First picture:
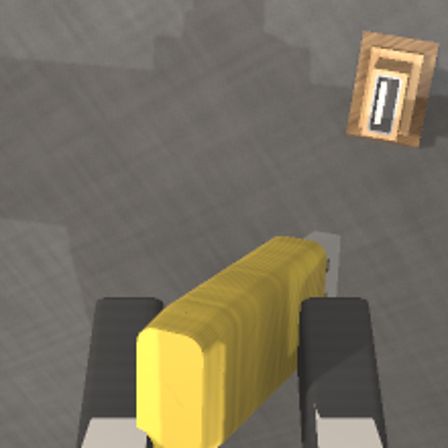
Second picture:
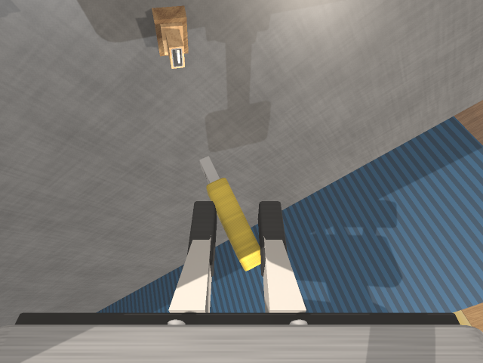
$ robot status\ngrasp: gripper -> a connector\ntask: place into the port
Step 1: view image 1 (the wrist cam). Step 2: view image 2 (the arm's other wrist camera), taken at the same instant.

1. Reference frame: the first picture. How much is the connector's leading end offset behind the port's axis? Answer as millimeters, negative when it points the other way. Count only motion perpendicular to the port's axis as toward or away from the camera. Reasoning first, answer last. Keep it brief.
The first picture: tip at [325, 269], port at [384, 105]
The second picture: tip at [204, 162], port at [177, 57]
Let g be the gap along the axis, d the offset away from the first picture's camera, and s the offset to the right in the first picture
s ≈ 2.0 mm
In the first picture it looks 26.8 mm out along the axis: 0.26 g + 0.97 d - 0.02 s = 26.8
In the second picture it looks 43.9 mm out along the axis: 0.71 g - 0.67 d - 0.23 s = 43.9
Solving: g = 70.7 mm, d = 8.7 mm
So: +8.7

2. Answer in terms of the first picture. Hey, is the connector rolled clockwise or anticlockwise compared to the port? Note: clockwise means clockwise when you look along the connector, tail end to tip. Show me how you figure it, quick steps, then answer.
Across its tip, its midline runs from [311, 266] to [338, 271]
Matched to the port, that would run from [311, 265] to [338, 273]
So it's rolled about 6° anticlockwise
So: Anticlockwise

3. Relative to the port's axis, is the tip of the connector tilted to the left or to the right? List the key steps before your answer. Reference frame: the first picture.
Tip at [325, 269]
30 mm back along its center line: [242, 336]
If it were straight, that would be at [286, 363]
The difference has a component of 50.2 px to the left
At about 7.87 px/mm, that's 50.2 / 7.87 = 6.4 mm
Its tail end leans asin(6.4 / 30) = 12° that way, so its tip points to the right
So: Right

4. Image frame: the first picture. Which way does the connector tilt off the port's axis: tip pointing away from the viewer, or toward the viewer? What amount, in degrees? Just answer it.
Away, 1°
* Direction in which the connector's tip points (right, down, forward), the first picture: [0.44, -0.24, 0.87]
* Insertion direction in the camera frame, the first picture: [0.26, -0.35, 0.90]
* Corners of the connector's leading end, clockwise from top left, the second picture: [199, 159], [208, 155], [210, 164], [201, 168]
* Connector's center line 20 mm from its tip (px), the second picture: [224, 202]
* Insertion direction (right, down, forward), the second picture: [-0.26, -0.90, 0.36]
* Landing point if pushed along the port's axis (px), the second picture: [176, 44]
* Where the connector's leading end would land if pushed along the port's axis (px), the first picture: [377, 143]

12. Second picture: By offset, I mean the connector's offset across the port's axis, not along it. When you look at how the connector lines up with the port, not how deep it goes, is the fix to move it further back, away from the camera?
Yes

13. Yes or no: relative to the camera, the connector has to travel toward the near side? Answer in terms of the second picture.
No
